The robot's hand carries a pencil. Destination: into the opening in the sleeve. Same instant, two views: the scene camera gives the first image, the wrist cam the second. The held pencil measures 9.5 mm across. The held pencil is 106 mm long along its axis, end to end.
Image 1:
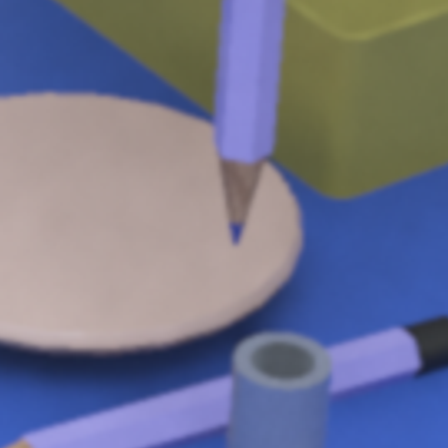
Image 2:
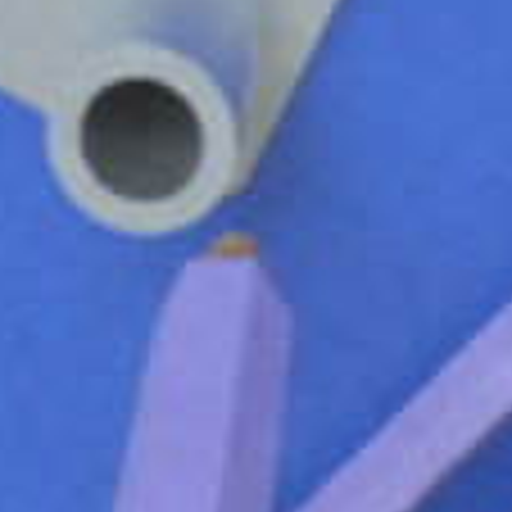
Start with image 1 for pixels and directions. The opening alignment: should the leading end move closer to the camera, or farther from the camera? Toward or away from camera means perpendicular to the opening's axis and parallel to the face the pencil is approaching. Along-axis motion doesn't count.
closer
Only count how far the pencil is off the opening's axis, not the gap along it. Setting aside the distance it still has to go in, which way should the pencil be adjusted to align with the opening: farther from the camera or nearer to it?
Nearer
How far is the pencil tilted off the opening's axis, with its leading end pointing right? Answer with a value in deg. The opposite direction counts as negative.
0.0
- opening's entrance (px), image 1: (283, 360)
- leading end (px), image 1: (235, 243)
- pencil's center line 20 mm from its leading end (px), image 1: (243, 135)
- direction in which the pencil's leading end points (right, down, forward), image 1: [-0.04, 0.88, 0.47]
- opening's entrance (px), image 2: (141, 140)
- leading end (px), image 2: (240, 229)
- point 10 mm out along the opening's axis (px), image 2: (129, 179)
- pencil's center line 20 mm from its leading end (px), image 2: (223, 327)
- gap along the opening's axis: 0.0197 m
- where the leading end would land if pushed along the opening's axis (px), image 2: (254, 149)
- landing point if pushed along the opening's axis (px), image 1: (227, 346)
